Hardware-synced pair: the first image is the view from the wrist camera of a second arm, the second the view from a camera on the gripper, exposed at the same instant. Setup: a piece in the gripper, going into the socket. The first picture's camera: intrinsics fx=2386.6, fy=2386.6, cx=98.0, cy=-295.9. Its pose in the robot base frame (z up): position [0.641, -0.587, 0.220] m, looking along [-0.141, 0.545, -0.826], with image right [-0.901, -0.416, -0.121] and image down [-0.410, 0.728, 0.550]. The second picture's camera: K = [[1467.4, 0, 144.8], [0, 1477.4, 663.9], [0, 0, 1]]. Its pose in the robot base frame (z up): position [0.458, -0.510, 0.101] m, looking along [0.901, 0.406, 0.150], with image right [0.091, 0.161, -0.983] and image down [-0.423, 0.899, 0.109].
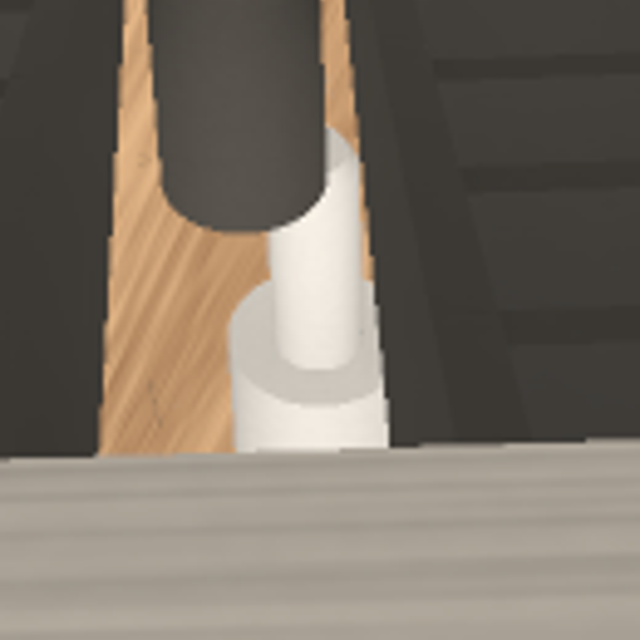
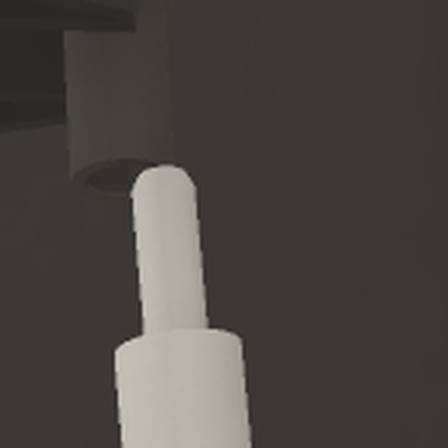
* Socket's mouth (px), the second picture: (122, 181)
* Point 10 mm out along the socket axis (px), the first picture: (251, 301)
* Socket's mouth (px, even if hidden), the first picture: (243, 175)
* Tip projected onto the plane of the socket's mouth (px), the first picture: (310, 129)
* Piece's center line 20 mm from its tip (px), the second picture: (181, 392)
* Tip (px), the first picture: (311, 149)
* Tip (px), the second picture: (162, 176)

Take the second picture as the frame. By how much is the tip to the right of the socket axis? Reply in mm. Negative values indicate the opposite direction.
3.7

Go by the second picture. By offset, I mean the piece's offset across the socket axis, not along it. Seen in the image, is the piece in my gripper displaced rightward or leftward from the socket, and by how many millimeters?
Rightward, 3.7 mm
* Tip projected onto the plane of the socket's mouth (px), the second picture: (161, 159)
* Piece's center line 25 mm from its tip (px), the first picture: (321, 430)
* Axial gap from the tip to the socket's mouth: 1.6 mm

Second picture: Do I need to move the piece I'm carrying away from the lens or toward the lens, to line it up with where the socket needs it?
I need to move it away from the lens.

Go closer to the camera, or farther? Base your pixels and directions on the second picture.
Farther.
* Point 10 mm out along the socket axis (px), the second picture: (127, 285)
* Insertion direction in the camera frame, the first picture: [-0.08, -0.86, -0.50]

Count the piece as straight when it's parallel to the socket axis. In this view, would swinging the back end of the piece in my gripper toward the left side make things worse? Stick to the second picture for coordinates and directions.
No

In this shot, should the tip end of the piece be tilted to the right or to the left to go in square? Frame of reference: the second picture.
It should be tilted to the right.

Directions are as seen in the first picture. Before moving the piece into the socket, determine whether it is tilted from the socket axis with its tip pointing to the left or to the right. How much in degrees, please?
0°
